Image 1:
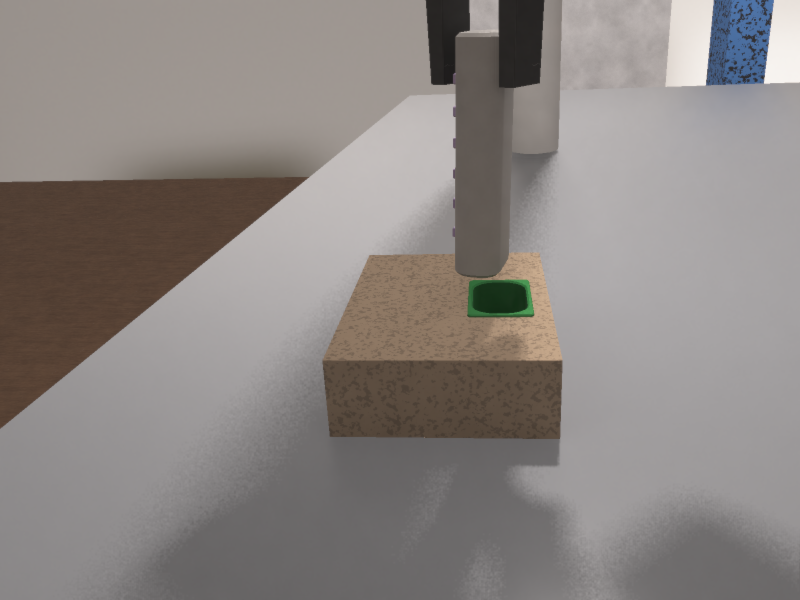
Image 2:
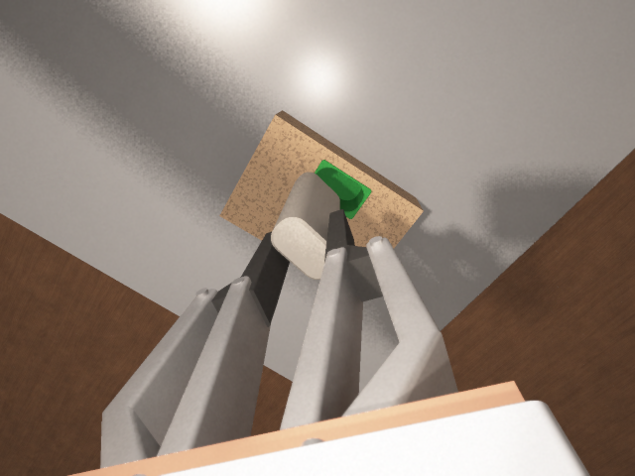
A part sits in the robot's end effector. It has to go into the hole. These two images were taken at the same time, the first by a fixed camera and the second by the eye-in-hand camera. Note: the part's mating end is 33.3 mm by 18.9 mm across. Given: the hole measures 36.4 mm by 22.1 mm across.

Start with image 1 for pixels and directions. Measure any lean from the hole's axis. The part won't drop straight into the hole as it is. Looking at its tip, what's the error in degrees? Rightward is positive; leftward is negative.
-2°
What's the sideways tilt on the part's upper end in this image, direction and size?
Right, 2°
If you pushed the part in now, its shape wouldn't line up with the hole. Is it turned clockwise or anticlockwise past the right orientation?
It's turned clockwise past it.
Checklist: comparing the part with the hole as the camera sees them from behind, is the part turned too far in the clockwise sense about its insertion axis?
Yes
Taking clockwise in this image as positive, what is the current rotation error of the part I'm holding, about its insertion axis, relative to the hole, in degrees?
+12°
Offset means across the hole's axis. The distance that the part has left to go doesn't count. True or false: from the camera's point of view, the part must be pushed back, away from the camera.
False
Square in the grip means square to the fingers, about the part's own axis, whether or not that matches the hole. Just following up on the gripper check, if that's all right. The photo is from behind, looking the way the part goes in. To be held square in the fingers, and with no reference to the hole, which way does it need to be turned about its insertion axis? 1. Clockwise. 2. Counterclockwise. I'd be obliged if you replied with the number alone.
1
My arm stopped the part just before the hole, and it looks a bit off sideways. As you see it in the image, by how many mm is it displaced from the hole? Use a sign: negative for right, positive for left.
+7.1 mm
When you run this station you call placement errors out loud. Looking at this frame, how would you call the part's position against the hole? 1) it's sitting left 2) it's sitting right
1
